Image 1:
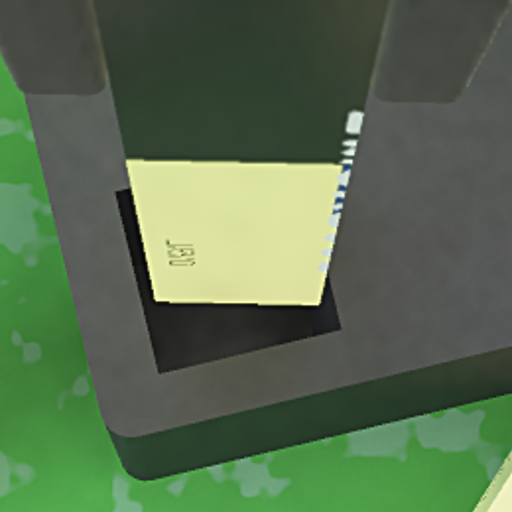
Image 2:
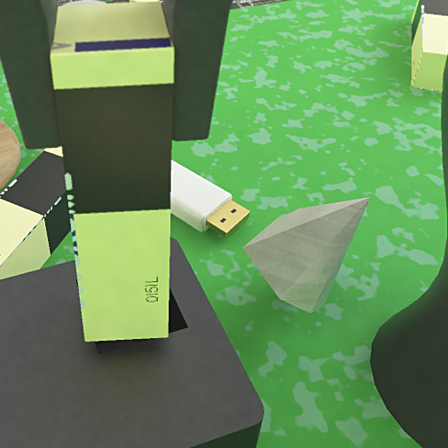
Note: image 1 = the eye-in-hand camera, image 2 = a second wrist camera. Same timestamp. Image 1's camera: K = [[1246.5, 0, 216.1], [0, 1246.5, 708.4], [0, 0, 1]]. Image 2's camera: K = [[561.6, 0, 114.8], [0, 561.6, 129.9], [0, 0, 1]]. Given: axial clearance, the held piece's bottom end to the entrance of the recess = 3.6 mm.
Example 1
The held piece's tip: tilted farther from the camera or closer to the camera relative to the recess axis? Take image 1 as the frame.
farther

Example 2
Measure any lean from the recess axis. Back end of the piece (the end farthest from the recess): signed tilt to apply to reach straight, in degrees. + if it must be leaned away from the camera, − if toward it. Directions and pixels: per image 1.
2°

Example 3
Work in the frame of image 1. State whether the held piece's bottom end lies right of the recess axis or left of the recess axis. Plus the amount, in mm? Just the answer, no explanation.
right, 1 mm

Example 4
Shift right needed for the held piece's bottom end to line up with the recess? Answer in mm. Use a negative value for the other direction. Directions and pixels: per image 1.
-1

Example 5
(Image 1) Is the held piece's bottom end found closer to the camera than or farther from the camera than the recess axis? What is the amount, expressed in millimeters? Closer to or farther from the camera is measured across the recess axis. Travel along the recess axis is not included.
farther, 3 mm

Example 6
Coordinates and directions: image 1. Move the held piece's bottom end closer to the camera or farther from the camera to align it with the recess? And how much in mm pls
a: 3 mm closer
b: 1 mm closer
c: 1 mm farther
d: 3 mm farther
a

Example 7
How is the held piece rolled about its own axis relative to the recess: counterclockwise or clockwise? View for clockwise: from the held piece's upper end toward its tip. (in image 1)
clockwise

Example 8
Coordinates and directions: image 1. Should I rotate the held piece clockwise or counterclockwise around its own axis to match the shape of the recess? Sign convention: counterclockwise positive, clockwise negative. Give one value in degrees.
15
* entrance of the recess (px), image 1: (228, 260)
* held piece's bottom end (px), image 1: (239, 221)
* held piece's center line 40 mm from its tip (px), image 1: (241, 56)
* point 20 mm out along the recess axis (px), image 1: (228, 192)
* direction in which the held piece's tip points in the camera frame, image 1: [0.01, -0.03, 1.00]
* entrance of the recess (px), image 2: (129, 302)
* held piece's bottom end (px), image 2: (124, 305)
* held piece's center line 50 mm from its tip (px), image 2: (116, 145)
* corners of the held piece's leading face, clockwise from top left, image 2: (86, 276), (160, 273), (167, 338), (85, 342)
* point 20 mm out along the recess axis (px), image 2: (126, 251)
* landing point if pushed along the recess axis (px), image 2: (125, 314)
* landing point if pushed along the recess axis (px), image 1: (239, 233)
